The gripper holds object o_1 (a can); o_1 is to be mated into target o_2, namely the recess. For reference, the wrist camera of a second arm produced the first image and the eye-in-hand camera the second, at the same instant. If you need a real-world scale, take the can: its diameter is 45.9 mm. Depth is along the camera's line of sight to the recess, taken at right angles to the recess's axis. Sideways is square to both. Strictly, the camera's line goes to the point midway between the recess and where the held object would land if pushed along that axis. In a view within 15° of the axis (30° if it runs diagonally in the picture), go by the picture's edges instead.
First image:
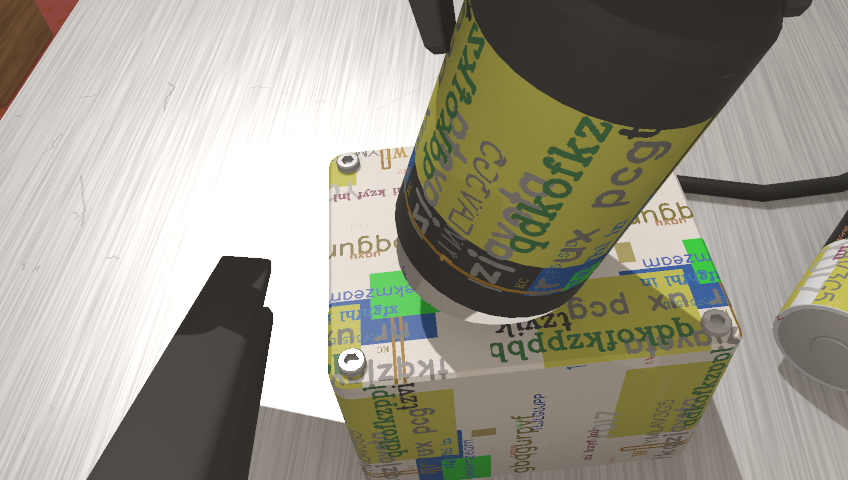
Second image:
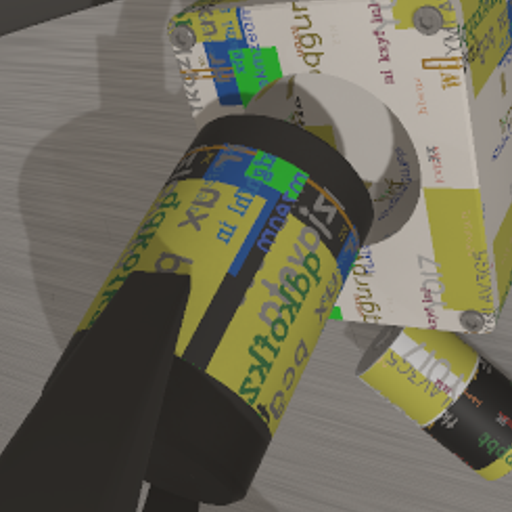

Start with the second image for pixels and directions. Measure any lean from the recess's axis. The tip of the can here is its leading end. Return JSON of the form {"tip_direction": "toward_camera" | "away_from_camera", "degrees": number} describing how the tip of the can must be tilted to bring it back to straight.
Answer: {"tip_direction": "away_from_camera", "degrees": 16}

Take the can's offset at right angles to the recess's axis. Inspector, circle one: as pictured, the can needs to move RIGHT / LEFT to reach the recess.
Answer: Right

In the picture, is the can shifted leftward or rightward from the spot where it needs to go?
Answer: It's shifted leftward.
